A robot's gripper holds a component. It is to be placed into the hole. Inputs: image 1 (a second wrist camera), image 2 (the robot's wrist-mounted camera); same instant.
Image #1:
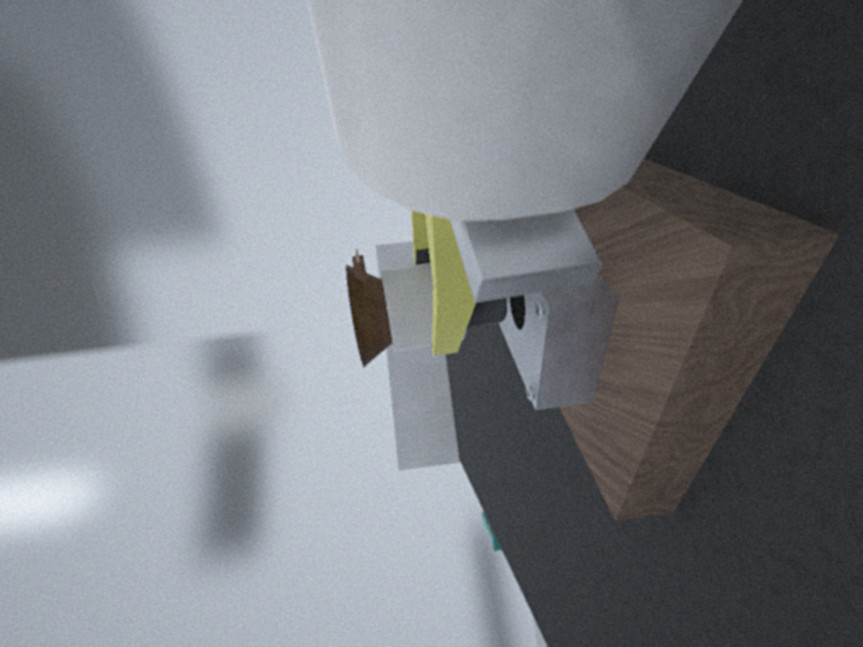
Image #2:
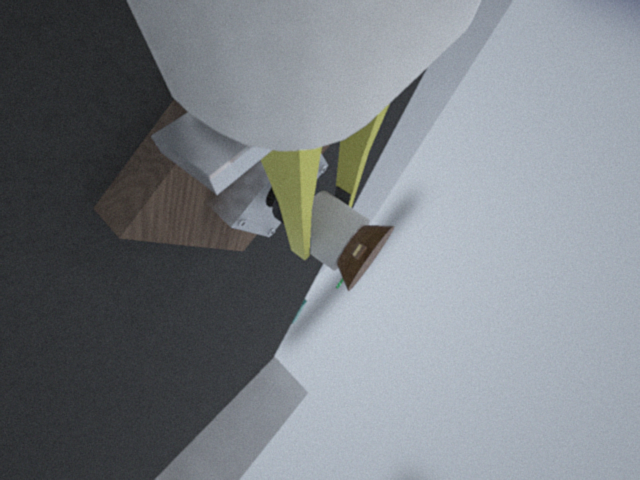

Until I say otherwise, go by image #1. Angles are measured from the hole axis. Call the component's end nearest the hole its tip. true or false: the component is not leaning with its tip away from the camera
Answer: false

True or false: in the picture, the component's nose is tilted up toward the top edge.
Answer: True

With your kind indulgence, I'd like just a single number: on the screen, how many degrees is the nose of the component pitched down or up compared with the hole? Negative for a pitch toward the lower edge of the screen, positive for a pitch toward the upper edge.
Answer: +2°

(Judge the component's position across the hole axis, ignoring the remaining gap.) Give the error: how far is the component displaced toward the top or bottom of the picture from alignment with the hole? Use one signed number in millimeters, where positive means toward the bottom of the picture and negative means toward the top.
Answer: -4.5 mm
